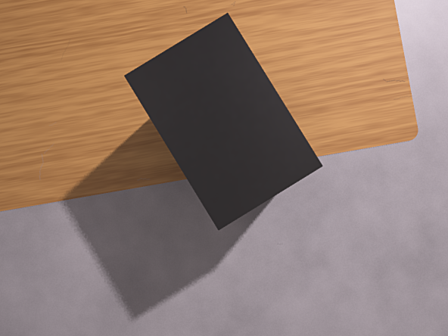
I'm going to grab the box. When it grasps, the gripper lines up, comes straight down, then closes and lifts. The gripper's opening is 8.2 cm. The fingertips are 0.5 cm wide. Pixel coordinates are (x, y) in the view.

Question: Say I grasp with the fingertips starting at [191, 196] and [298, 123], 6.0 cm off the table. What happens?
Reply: It's held firmly, and lifts cleanly.
